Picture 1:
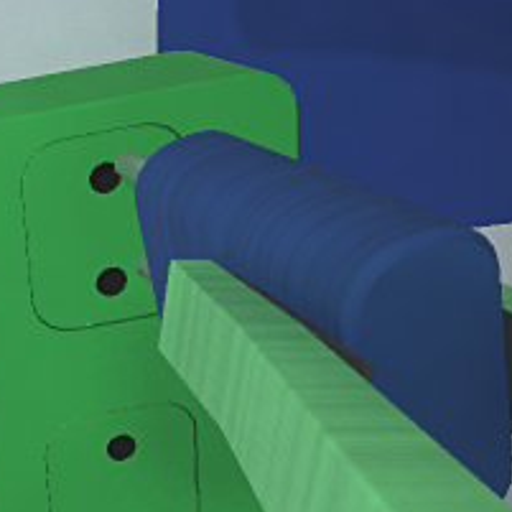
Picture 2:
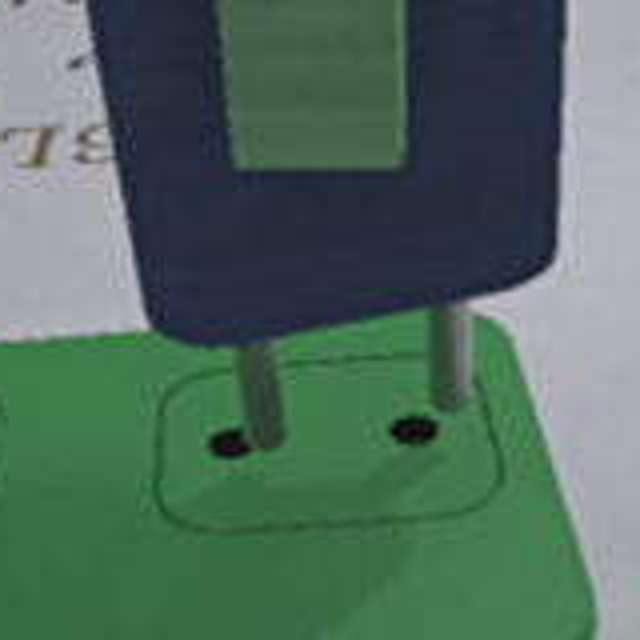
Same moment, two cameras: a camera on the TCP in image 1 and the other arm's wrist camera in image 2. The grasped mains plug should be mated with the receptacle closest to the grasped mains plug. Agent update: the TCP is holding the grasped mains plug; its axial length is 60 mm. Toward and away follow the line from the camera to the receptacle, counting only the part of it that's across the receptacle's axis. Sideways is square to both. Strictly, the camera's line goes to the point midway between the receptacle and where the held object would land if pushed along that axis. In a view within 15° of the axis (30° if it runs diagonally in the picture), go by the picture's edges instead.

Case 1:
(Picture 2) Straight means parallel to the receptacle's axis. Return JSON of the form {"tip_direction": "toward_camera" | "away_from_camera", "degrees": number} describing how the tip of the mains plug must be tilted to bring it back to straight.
{"tip_direction": "toward_camera", "degrees": 3}
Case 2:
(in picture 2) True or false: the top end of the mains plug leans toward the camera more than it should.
True
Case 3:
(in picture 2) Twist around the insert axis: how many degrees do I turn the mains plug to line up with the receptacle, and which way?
9°, clockwise
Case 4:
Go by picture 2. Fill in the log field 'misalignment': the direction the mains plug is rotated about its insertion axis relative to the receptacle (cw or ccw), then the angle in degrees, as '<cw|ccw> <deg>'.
ccw 9
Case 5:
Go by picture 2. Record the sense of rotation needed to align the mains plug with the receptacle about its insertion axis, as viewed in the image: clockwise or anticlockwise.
clockwise
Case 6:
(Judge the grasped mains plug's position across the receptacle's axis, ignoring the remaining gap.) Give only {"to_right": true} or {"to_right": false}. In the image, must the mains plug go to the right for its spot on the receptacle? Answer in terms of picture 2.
{"to_right": false}
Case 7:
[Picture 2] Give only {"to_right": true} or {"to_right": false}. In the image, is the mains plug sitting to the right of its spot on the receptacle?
{"to_right": true}
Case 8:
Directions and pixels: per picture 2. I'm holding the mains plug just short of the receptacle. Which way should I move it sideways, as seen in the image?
Left.
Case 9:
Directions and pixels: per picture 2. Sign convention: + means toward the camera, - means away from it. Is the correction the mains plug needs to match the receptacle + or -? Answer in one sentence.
The correction is -.
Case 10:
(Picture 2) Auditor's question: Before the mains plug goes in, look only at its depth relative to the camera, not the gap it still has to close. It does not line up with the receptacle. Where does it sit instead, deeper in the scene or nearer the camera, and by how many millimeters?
Nearer the camera, 3 mm
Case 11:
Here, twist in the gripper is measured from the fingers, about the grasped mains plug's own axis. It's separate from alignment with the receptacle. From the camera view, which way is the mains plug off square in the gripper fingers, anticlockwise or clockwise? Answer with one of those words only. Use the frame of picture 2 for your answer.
anticlockwise
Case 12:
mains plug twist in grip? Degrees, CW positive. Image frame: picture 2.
-19°
